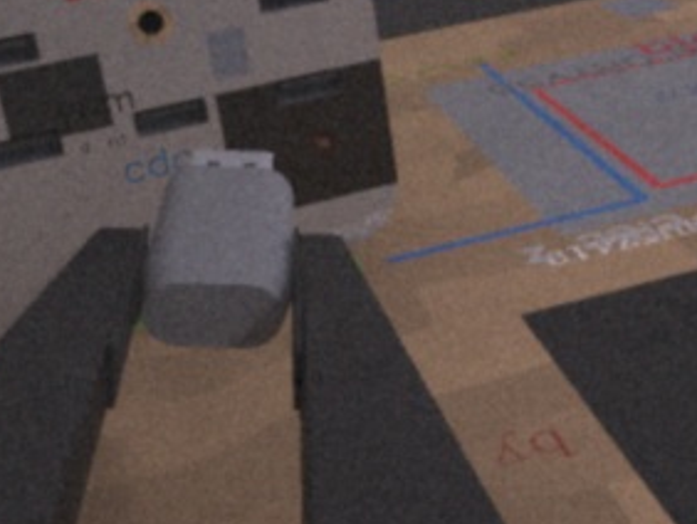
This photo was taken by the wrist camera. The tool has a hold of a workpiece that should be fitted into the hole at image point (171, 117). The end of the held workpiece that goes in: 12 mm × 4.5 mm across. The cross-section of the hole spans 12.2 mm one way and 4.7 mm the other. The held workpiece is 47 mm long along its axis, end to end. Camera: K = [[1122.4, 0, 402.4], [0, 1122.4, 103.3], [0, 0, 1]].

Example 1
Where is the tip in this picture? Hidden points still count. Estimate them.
(232, 164)
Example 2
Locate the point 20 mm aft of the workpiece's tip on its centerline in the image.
(225, 218)
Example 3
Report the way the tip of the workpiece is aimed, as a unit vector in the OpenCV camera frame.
[-0.09, -0.33, 0.94]
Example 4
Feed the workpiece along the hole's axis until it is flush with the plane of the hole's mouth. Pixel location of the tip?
(214, 126)
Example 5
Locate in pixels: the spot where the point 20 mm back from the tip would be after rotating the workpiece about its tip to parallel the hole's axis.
(256, 212)
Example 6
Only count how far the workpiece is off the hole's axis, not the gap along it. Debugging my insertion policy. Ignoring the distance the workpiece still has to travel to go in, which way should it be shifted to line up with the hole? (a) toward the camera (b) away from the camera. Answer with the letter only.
a
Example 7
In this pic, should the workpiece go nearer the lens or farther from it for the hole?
Nearer
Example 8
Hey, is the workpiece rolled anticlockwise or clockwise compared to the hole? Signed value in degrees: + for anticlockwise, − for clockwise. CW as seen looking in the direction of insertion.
-12
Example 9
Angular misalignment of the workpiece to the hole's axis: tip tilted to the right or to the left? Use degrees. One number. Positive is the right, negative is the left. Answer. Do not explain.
12
